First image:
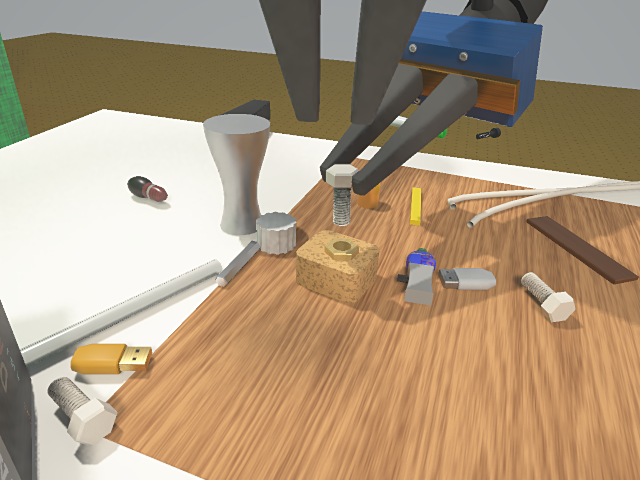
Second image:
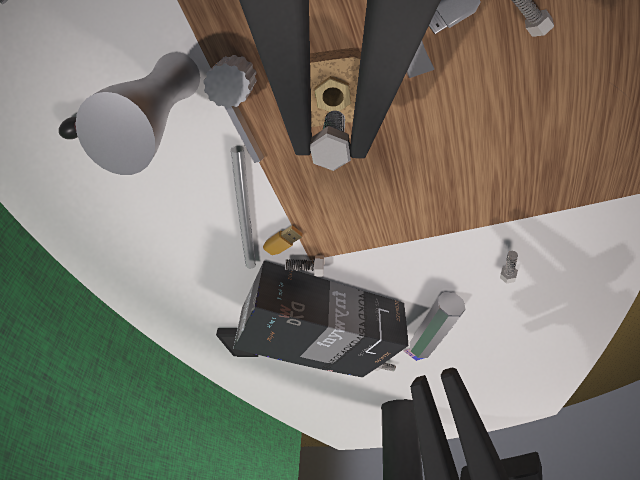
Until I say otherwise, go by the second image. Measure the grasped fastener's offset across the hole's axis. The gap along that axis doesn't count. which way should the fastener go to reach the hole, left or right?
left

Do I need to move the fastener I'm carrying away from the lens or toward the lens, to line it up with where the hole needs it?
I need to move it toward the lens.

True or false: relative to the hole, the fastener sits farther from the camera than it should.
True

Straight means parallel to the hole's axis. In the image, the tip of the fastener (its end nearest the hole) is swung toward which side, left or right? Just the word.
right

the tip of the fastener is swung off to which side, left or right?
right

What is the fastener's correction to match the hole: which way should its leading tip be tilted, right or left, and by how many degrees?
Left, 3 degrees
